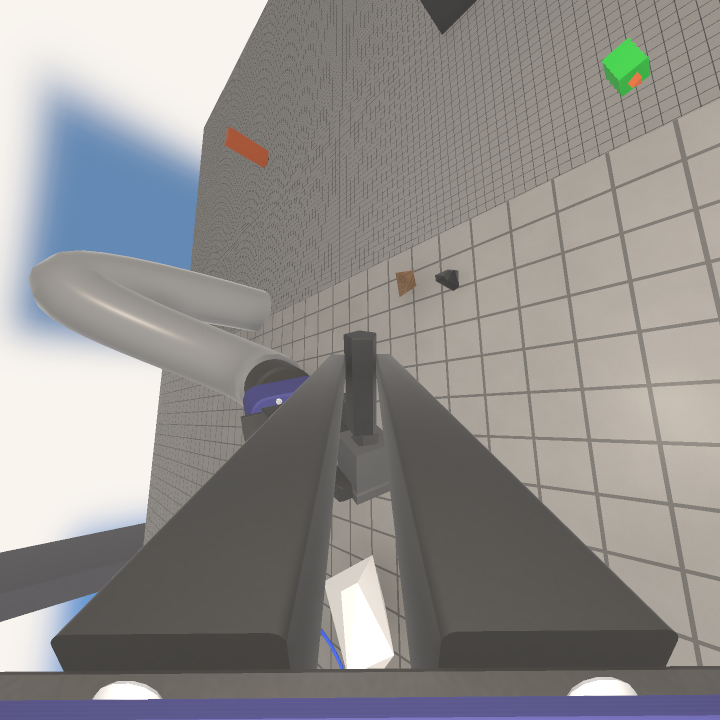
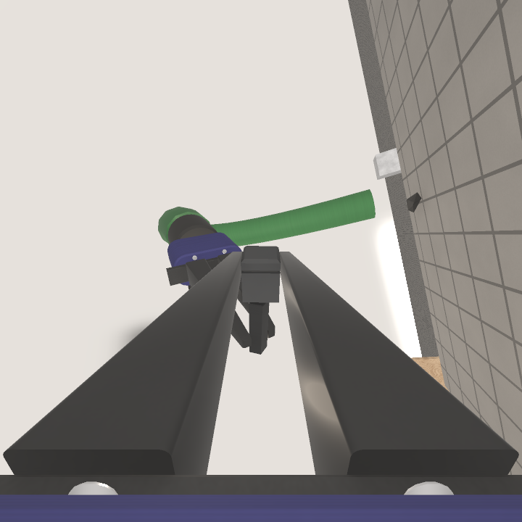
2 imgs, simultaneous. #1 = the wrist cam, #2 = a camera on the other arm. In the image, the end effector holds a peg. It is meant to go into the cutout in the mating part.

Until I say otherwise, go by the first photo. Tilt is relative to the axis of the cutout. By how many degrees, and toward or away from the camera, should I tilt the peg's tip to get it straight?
2 degrees, toward the camera.

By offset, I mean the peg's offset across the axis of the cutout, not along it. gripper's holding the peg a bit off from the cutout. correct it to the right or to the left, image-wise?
to the right

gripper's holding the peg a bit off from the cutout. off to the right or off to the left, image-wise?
to the left

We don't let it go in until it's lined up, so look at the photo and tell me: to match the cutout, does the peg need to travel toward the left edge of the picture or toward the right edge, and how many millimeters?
Toward the right edge, 1.7 mm
